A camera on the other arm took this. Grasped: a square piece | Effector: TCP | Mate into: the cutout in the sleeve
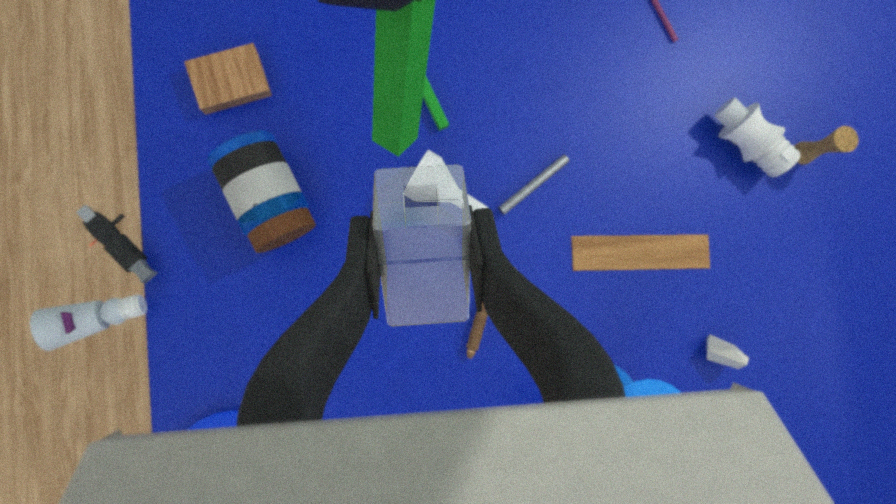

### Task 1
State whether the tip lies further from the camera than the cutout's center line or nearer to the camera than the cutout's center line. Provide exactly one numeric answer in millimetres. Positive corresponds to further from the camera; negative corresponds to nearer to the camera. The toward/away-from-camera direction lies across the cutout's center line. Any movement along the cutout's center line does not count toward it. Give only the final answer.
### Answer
6.3

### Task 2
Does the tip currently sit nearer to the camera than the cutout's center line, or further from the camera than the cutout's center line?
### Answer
Further

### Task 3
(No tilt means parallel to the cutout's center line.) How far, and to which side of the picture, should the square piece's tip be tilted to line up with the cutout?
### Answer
7° to the right

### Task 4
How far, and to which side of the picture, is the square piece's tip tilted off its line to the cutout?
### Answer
7° to the left

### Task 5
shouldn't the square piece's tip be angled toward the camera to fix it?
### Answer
yes

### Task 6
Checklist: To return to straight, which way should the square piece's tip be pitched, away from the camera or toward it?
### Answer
The tip should be pitched 13° toward the camera.

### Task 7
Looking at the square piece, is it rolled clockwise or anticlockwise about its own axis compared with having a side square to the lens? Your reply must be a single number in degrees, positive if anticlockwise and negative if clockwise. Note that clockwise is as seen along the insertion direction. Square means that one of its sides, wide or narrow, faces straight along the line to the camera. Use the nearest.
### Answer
-33

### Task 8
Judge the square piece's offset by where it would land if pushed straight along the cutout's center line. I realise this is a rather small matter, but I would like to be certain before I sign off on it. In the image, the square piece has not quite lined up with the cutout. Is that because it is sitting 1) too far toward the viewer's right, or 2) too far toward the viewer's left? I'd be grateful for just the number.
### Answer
2
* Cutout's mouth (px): [420, 194]
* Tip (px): [394, 139]
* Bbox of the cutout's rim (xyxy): [403, 182, 438, 206]
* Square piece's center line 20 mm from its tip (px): [400, 69]
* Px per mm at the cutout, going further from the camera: 2.8
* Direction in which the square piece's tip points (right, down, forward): [-0.14, 0.52, 0.84]
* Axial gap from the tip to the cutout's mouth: 11.5 mm
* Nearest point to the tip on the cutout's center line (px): [417, 154]
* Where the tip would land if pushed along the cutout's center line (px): [398, 179]
